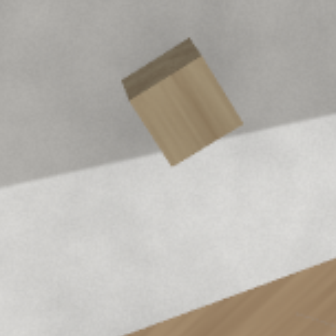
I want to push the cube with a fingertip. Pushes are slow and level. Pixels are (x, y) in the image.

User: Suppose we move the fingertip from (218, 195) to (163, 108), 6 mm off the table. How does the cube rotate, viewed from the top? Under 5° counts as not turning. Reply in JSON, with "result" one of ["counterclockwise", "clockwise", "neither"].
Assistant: {"result": "clockwise"}
